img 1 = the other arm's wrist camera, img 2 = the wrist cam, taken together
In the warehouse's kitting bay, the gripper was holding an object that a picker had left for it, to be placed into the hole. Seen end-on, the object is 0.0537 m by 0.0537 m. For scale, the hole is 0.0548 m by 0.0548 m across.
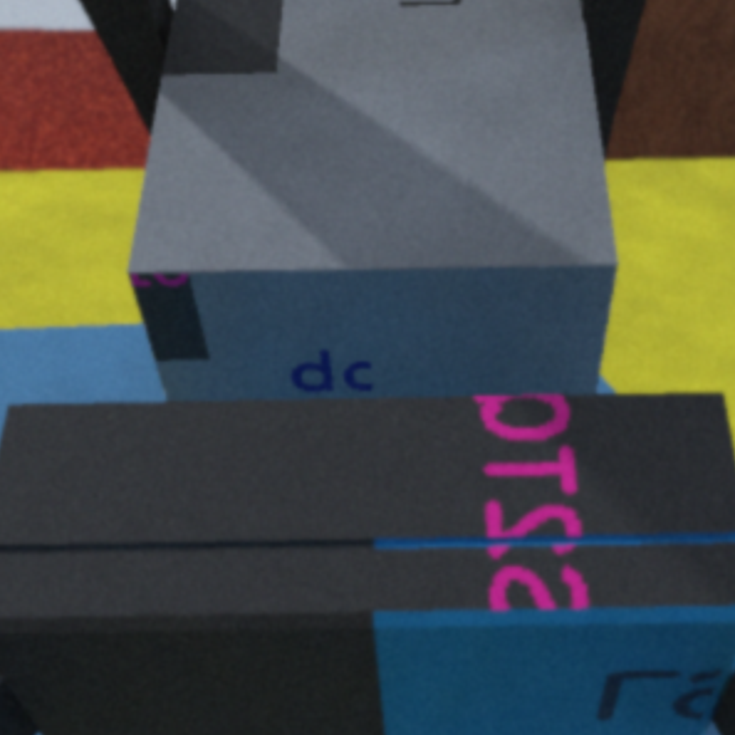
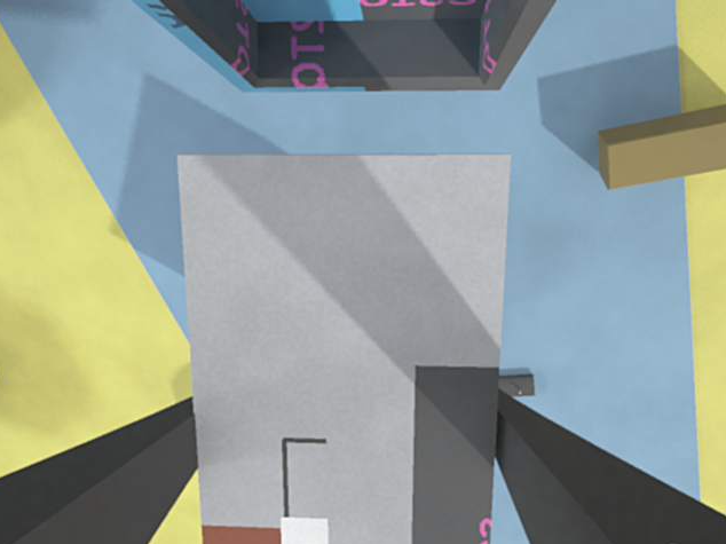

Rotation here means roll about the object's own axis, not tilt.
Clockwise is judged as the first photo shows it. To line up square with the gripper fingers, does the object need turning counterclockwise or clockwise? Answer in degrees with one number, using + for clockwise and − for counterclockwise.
-3

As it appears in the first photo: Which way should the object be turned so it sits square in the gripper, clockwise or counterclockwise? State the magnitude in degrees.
counterclockwise, 3 deg

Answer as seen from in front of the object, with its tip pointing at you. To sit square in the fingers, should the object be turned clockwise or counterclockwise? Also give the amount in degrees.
counterclockwise, 3 deg

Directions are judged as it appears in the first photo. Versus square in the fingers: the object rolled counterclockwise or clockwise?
clockwise
